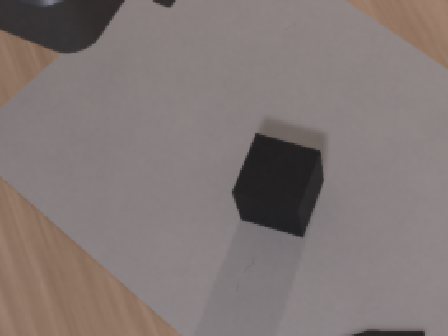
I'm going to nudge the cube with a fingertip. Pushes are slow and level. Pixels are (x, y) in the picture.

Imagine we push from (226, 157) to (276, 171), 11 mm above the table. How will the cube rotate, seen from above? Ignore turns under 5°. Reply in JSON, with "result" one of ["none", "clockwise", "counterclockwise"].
{"result": "clockwise"}
